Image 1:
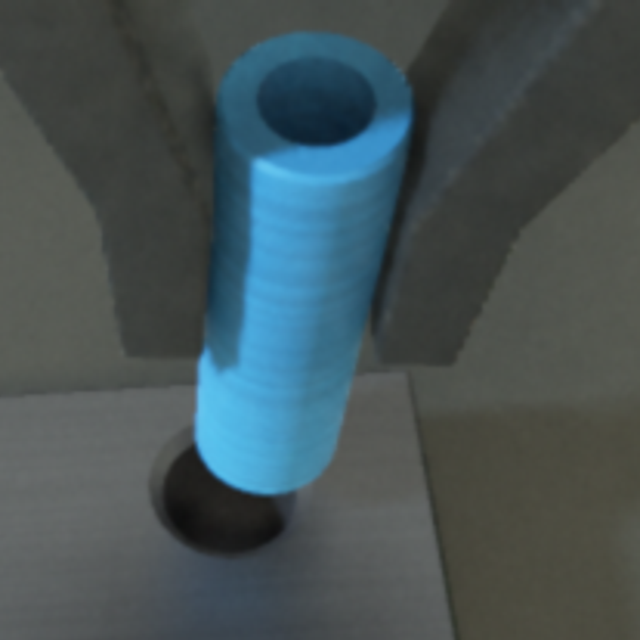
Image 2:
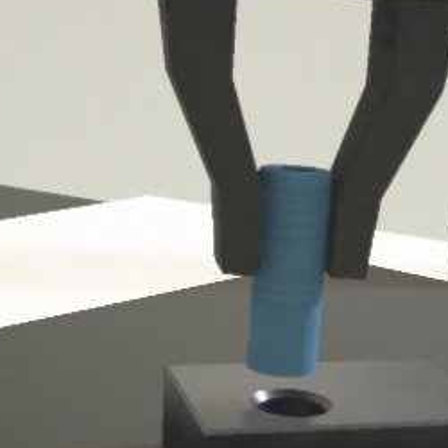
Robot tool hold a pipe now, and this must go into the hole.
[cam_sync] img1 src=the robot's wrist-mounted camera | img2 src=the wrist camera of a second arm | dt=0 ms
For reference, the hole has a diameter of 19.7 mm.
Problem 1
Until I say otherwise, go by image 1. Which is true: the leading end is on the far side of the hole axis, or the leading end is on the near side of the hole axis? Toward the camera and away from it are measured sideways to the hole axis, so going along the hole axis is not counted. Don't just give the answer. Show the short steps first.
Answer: Image 1: leading end at (266, 432), hole at (230, 486)
Image 2: leading end at (281, 366), hole at (291, 402)
Let g be the gap along the axis, d the offset away from image 1's camera, and s the offset to the right in image 1
s ≈ 4.0 mm
In image 1 it looks 7.6 mm out along the axis: 0.54 g + 0.84 d - 0.02 s = 7.6
In image 2 it looks 9.7 mm out along the axis: 0.94 g - 0.33 d - 0.04 s = 9.7
Solving: g = 11.2 mm, d = 2.0 mm
Answer: Far side
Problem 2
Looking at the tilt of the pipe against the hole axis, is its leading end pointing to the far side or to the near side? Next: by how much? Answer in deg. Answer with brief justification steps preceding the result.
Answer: Leading end at (266, 432)
50 mm back along its center line: (312, 130)
If it were straight, that would be at (312, 130)
The difference has a component of 0.0 px to the near side
At about 7.83 px/mm, that's 0.0 / 7.83 = 0.0 mm
Its back end leans asin(0.0 / 50) = 0° that way
Answer: 0 deg
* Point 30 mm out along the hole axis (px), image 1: (245, 350)
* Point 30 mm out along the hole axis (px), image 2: (300, 298)
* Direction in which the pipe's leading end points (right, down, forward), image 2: [-0.07, 0.94, 0.34]
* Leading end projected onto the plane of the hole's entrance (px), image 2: (278, 404)
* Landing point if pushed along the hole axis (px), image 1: (259, 477)
